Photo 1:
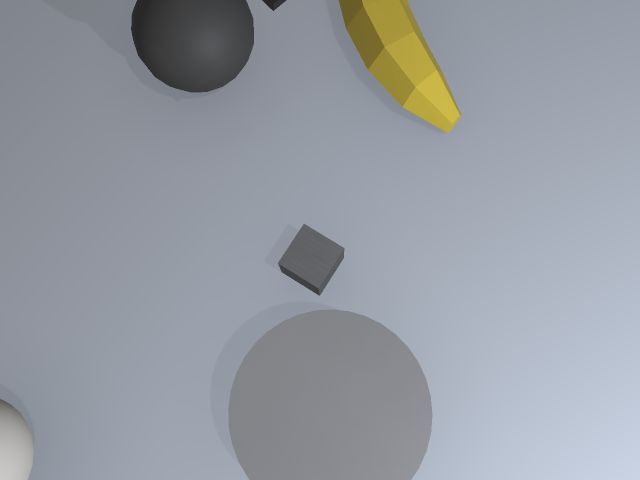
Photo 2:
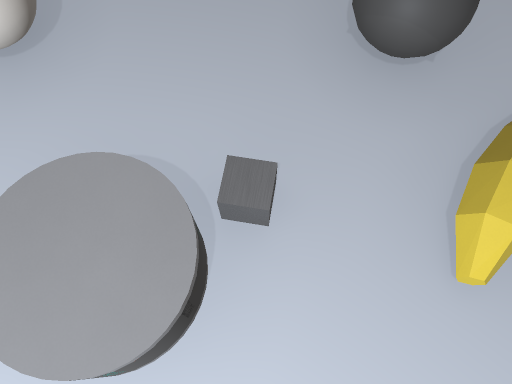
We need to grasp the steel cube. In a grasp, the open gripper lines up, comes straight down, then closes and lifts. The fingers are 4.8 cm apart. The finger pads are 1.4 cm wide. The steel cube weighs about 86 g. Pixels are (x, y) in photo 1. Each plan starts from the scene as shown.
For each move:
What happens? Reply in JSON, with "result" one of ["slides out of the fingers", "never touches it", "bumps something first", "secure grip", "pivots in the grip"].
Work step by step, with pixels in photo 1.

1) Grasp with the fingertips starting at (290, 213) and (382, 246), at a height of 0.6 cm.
Way in: clear.
The fingers overlap it by 1.6 cm from their tips.
They meet a corner or a slope.
That's too steep for friction to hold.
Answer: {"result": "slides out of the fingers"}

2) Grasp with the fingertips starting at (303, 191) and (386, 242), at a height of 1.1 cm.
Way in: clear.
Between the pads: nothing. They close 0.8 cm to the side of it.
Answer: {"result": "never touches it"}
